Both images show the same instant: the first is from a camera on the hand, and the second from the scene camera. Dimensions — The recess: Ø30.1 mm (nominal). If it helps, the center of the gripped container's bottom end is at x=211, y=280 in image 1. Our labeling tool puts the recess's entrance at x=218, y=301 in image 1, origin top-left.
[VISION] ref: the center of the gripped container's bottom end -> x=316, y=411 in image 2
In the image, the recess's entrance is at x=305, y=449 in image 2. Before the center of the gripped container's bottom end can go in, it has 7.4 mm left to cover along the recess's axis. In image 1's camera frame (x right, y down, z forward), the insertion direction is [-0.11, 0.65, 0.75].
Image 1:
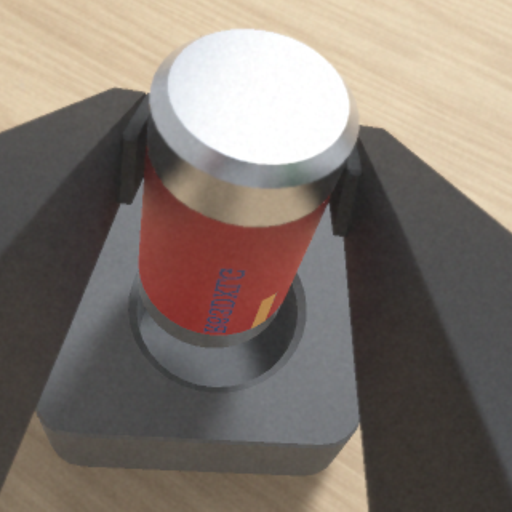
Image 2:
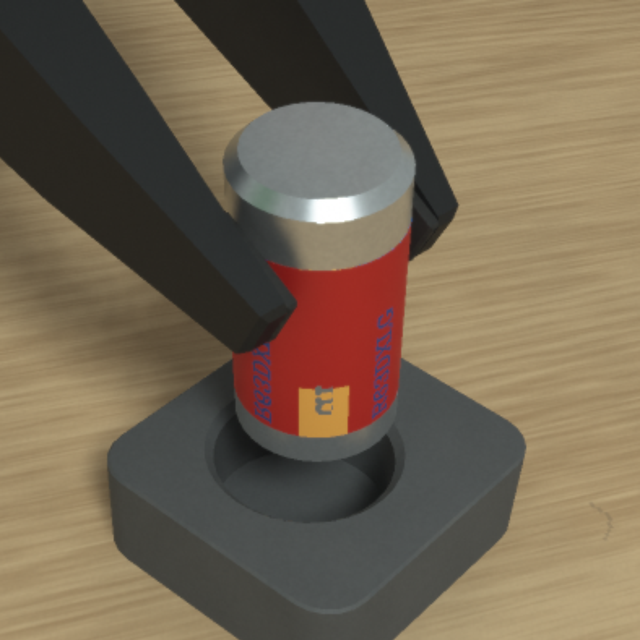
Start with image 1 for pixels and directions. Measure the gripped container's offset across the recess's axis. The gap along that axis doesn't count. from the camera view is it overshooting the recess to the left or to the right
to the left
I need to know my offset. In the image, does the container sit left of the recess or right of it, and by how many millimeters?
Left of it, 1.9 mm
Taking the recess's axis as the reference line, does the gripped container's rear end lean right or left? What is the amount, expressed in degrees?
Right, 3°
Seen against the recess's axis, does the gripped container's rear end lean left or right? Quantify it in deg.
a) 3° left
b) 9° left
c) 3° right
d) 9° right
c
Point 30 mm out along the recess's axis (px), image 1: x=232, y=211
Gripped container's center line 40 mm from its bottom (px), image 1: x=247, y=137
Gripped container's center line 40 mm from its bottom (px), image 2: x=318, y=205
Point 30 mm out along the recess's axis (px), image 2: x=314, y=303
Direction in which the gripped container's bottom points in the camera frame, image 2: [-0.04, 0.61, 0.79]
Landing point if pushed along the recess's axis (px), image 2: x=313, y=444
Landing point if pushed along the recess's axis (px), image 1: x=208, y=299
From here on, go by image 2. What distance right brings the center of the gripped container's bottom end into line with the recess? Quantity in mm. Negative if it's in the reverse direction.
-1.3
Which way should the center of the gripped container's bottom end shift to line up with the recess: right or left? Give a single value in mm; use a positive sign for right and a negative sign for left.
-1.3
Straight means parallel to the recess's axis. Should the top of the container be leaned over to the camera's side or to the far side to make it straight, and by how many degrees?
To the far side, 3 degrees.
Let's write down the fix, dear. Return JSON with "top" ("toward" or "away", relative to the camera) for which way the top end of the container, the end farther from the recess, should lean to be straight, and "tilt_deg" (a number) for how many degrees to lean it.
{"top": "away", "tilt_deg": 3}
